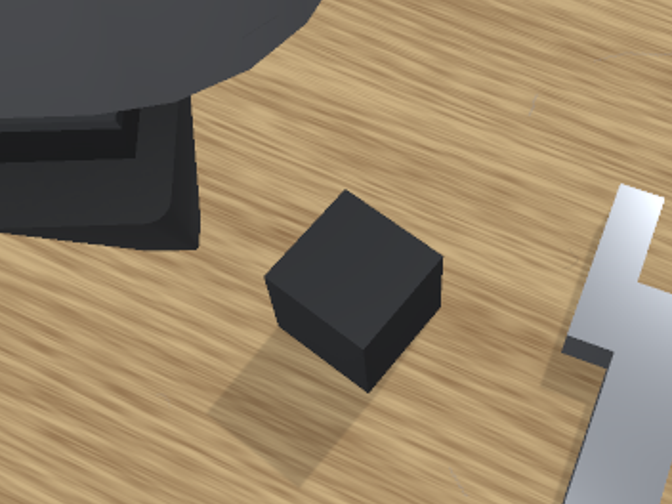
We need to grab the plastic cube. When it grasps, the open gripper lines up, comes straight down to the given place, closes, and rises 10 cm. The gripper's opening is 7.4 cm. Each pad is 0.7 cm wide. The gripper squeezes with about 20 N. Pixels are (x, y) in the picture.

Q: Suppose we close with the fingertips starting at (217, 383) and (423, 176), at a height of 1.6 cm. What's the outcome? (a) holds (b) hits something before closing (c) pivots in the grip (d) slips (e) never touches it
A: a
